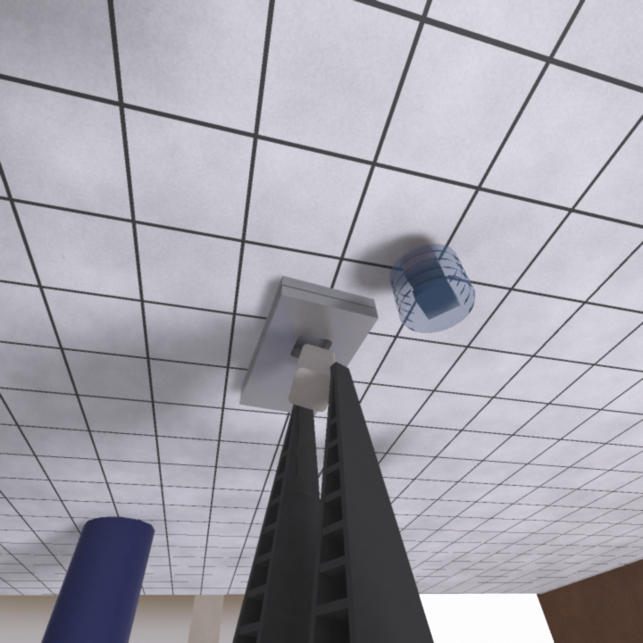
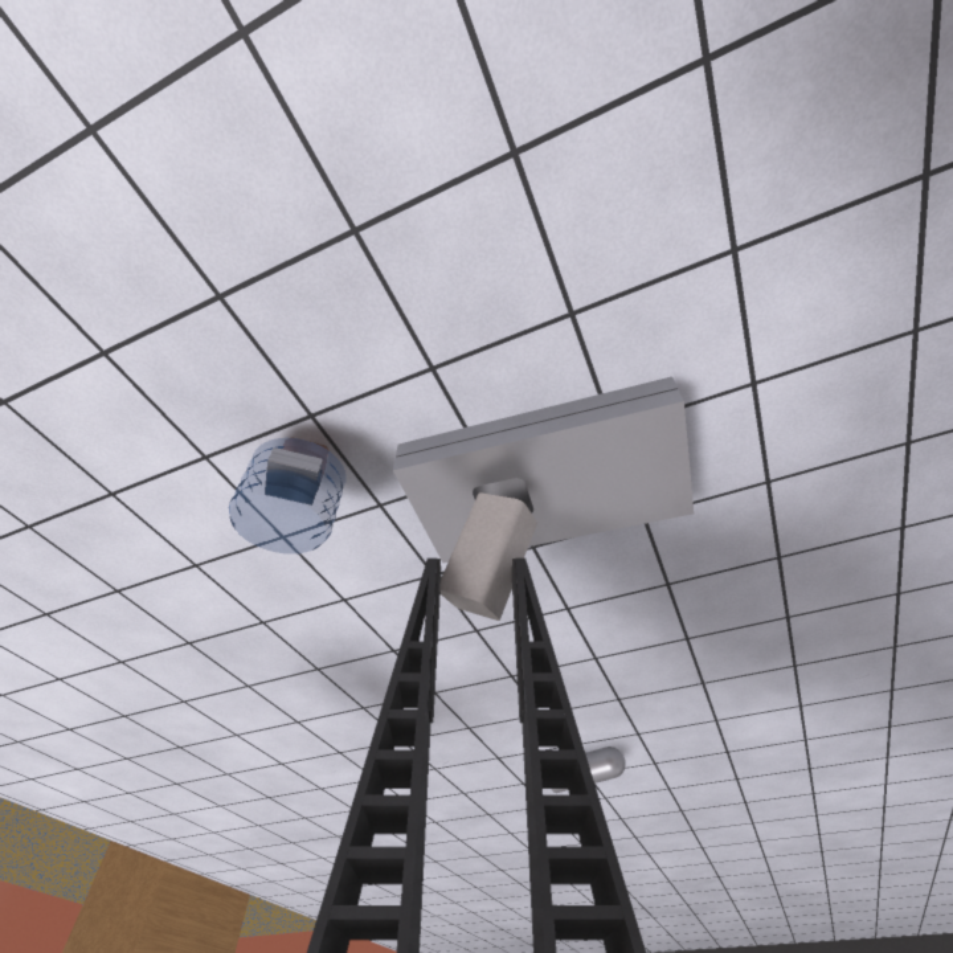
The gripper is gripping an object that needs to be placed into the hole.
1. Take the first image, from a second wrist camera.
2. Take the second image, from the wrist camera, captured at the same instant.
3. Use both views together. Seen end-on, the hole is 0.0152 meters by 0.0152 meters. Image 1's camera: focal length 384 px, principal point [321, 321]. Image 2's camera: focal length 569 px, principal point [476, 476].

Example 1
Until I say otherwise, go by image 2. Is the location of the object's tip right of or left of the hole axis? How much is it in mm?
1.2 mm right
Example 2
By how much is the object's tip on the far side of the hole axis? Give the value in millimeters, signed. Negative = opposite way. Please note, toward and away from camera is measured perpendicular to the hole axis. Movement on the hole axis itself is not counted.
-2.7
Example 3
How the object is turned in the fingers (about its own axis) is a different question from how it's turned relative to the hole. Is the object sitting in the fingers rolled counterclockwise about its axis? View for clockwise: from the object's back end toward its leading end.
yes
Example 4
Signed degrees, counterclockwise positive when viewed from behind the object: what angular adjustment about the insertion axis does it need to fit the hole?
-3
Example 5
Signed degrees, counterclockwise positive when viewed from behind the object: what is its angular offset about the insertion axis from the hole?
+3
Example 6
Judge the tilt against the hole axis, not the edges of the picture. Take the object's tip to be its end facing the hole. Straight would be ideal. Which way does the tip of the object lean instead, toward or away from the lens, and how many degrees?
Toward the lens, 22°
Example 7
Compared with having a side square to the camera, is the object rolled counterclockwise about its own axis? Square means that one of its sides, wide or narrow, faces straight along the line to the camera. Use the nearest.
yes
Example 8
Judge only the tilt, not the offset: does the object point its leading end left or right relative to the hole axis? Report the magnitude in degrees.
23° right
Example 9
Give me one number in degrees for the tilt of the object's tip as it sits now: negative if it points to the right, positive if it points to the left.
-23°
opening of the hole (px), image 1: [311, 348]
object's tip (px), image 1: [315, 362]
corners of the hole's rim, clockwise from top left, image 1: [299, 333], [333, 340], [321, 362], [289, 356]
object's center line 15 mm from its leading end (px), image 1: [313, 376]
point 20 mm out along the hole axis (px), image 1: [312, 386]
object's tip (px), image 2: [507, 509]
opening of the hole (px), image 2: [503, 501]
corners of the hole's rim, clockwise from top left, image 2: [469, 488], [522, 476], [535, 514], [485, 524]
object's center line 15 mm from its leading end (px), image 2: [487, 558]
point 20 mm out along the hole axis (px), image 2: [505, 554]
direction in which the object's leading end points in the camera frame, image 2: [0.38, -0.84, 0.39]
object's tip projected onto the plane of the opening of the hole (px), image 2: [507, 494]
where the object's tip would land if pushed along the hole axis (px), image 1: [314, 352]
